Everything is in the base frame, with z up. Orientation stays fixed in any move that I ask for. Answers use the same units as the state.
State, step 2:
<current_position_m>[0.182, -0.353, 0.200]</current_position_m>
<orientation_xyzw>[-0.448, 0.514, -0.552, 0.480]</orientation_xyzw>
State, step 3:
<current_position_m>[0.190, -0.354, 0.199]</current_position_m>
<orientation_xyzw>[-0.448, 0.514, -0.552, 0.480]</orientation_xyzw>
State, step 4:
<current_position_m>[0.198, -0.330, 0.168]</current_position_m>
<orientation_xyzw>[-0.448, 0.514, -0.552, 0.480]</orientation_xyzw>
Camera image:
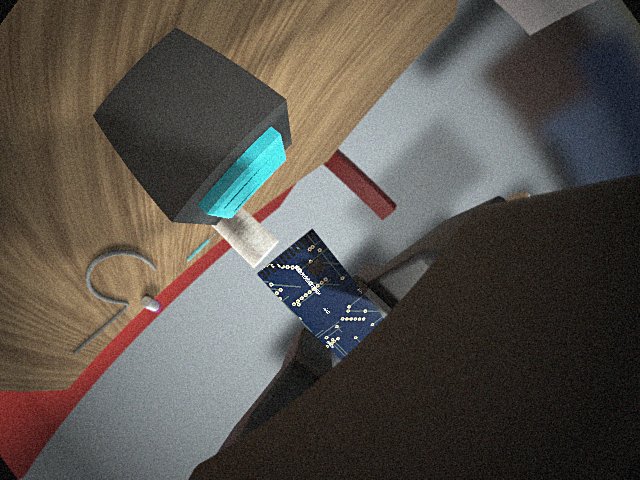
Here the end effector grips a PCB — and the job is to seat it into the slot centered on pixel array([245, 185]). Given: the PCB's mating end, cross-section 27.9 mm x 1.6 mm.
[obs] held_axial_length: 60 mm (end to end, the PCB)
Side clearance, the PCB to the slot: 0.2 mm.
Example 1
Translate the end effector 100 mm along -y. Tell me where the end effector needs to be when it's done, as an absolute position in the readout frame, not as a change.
[0.198, -0.430, 0.168]
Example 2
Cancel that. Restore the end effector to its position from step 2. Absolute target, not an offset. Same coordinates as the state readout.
[0.182, -0.353, 0.200]
